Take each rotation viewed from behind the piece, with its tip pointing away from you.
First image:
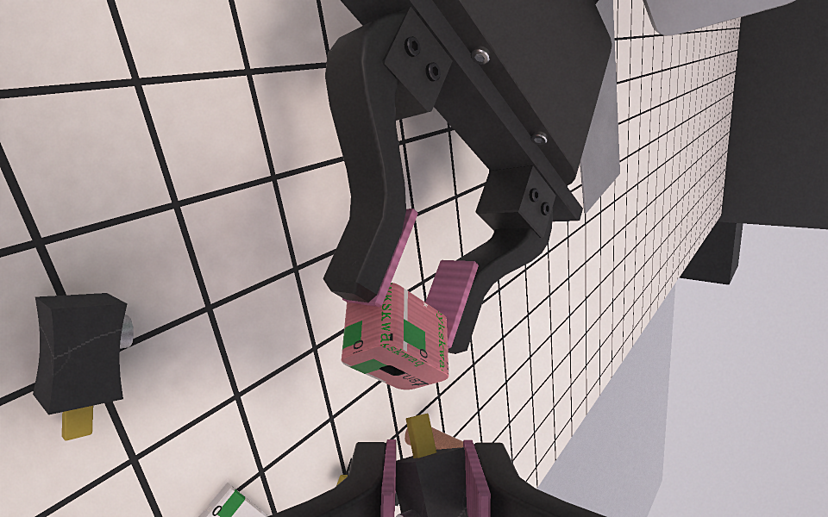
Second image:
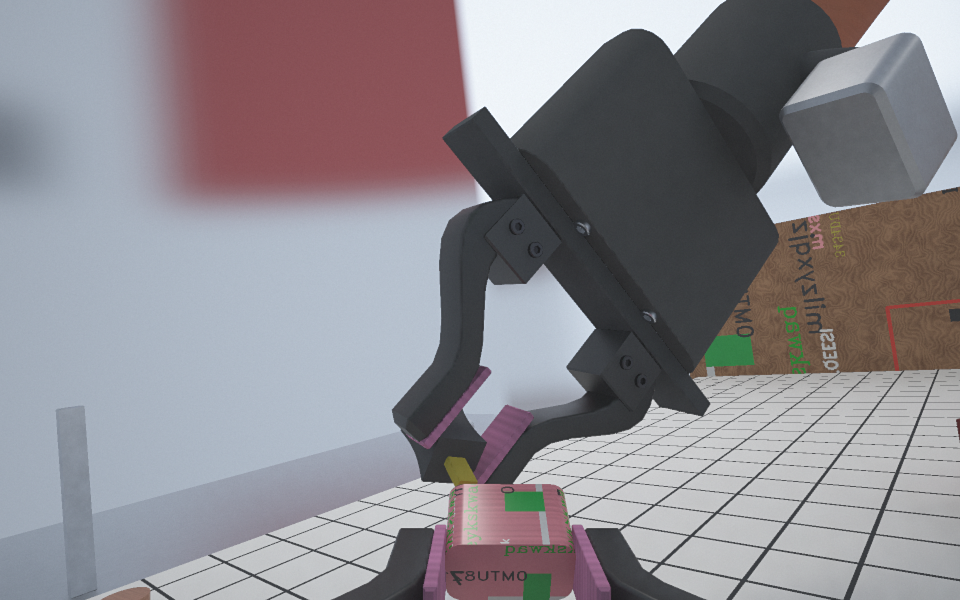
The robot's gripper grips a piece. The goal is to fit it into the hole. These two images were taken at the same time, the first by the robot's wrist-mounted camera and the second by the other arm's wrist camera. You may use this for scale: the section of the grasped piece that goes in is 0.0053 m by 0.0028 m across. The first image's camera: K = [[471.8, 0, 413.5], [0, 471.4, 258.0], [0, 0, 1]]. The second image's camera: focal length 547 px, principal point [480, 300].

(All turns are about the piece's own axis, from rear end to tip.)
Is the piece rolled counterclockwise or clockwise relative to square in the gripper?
Clockwise
